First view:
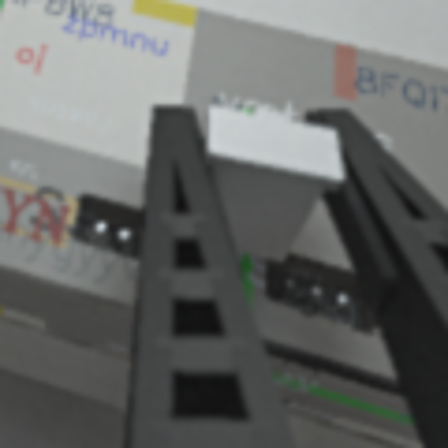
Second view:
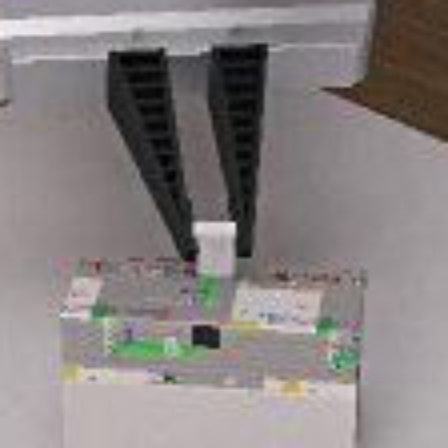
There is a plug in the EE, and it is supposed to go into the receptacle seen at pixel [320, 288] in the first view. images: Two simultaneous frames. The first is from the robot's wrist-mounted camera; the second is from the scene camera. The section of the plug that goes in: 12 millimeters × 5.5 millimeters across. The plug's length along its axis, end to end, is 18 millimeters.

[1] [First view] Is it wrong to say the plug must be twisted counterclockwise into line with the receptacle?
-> Yes
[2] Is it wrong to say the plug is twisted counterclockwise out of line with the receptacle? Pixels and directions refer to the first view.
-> No
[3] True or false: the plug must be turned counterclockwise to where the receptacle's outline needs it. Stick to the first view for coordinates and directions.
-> False
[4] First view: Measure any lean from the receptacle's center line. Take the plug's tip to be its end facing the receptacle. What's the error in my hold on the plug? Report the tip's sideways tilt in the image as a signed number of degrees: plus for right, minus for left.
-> -4°
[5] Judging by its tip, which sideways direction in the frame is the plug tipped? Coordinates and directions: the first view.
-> Left
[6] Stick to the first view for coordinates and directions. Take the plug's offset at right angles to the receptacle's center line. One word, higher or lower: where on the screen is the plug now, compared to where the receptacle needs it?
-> higher
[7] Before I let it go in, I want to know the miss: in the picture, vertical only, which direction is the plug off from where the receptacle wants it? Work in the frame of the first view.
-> Up
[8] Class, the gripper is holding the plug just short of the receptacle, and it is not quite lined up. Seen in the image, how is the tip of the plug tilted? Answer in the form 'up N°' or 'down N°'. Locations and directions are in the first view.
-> down 12°
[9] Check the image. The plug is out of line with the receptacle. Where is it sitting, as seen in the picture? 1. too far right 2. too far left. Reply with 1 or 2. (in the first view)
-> 2
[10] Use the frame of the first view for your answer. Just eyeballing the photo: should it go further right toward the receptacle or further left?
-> It should go further right.
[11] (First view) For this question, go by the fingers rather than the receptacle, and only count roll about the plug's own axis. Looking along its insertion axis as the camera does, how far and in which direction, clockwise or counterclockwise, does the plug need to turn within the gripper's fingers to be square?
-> It needs to turn 10° counterclockwise in the fingers.
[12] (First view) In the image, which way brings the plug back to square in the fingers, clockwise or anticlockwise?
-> anticlockwise
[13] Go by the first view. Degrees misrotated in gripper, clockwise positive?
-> +10°
